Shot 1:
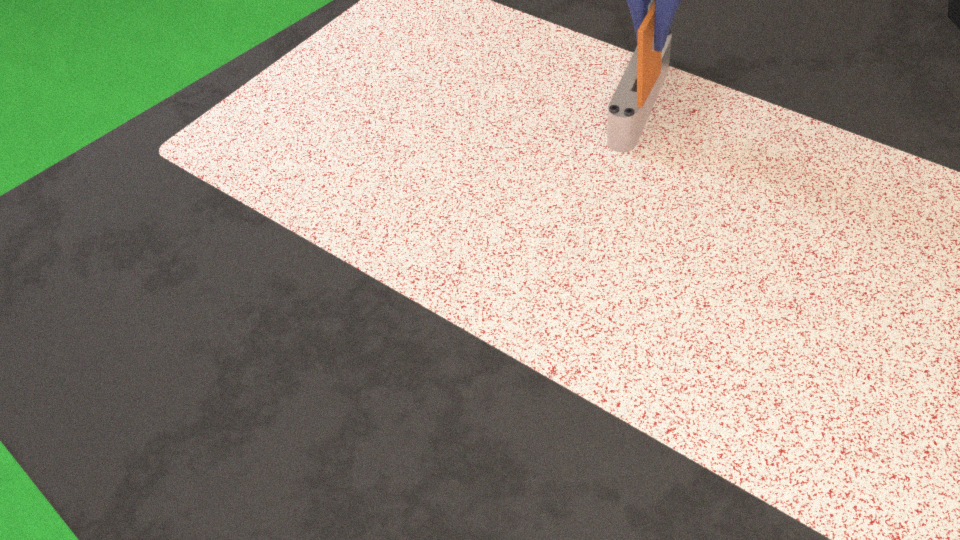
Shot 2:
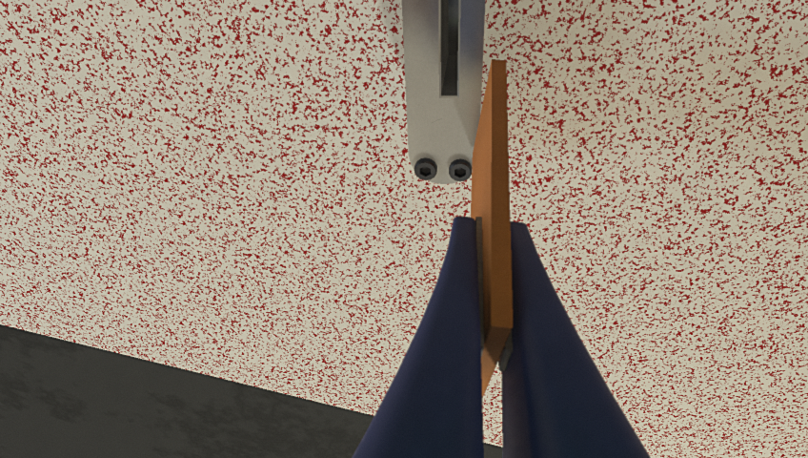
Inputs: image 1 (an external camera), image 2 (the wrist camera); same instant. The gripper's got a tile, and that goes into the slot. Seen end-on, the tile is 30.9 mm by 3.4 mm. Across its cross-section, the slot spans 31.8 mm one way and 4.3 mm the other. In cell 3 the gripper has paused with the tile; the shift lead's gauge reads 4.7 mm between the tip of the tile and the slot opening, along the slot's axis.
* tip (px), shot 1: (648, 89)
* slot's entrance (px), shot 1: (640, 76)
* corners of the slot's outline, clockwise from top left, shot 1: (643, 61), (650, 63), (636, 91), (630, 90)
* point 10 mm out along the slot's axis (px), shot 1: (641, 64)
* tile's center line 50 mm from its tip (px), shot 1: (650, 35)
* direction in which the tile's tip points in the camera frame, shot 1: [0.14, 0.47, 0.87]
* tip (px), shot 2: (487, 110)
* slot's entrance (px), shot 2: (449, 36)
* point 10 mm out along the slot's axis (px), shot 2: (446, 51)
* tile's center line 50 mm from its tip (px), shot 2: (486, 275)
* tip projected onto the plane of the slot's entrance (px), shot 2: (488, 102)
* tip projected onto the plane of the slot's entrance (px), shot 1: (648, 95)
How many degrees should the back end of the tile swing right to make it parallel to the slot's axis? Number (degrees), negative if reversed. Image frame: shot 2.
-2
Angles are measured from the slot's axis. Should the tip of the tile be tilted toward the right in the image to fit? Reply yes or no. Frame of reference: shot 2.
yes
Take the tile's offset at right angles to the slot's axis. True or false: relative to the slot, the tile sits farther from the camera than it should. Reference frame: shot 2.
True
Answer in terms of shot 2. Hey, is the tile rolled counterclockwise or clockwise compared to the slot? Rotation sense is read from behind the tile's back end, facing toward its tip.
clockwise
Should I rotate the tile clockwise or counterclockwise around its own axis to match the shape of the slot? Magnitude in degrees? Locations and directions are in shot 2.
counterclockwise, 7 degrees
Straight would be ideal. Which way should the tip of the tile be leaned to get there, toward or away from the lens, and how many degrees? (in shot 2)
Away from the lens, 13°
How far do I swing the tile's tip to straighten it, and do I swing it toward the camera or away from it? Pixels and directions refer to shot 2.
13°, away from the camera
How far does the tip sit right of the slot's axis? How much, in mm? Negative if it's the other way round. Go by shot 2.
11.3
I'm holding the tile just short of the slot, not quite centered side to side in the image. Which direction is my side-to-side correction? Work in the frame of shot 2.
Leftward.
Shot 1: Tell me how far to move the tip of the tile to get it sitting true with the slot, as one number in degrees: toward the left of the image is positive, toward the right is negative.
2°
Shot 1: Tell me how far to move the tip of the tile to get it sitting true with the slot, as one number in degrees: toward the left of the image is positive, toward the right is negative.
2°
